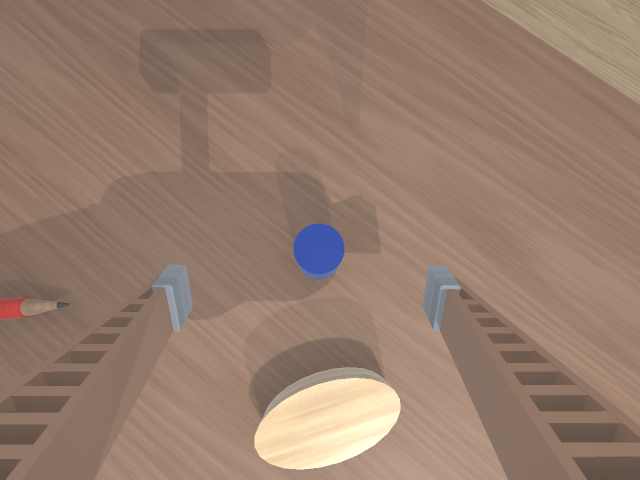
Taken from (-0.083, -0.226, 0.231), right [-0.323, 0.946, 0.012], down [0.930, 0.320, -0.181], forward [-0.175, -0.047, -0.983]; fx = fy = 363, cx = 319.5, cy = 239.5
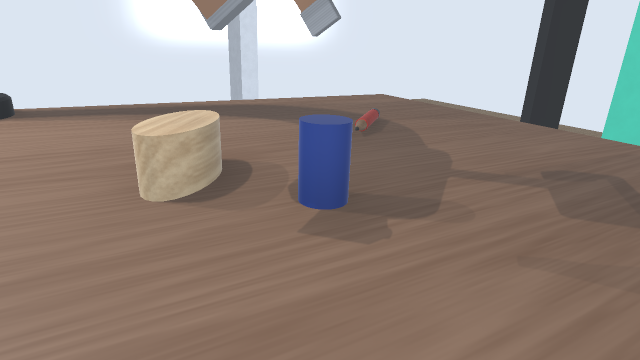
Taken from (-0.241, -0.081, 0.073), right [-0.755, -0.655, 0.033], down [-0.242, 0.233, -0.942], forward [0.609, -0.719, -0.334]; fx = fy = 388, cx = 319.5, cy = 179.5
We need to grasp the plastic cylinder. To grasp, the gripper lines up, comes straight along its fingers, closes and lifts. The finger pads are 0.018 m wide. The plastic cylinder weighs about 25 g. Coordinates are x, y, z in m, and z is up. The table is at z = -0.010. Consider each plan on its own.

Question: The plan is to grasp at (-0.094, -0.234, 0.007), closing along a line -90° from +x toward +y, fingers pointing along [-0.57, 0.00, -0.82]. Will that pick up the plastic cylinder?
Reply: No.

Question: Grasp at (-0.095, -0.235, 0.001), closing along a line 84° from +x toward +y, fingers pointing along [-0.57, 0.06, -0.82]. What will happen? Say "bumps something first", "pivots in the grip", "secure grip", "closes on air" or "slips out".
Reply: slips out

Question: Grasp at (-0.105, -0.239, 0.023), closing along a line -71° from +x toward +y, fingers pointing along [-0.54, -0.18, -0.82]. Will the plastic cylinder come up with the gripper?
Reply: Yes

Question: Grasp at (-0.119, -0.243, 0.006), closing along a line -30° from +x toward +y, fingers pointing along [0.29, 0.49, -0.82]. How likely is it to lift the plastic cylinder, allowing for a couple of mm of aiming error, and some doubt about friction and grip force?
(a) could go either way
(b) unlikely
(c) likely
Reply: c

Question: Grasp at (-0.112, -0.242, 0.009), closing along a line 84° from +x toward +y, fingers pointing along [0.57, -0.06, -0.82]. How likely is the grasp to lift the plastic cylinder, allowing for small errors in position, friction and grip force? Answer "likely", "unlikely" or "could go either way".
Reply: likely

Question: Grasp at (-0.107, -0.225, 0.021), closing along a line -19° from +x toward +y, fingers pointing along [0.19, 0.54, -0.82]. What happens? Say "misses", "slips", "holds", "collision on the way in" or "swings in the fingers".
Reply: holds

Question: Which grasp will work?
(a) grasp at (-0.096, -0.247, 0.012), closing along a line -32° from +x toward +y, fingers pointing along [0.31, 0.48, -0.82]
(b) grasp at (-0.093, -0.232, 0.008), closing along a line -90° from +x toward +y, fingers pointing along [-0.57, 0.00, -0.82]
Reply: (a)

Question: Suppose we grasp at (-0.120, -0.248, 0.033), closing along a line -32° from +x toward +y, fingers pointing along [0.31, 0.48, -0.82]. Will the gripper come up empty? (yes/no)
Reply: yes
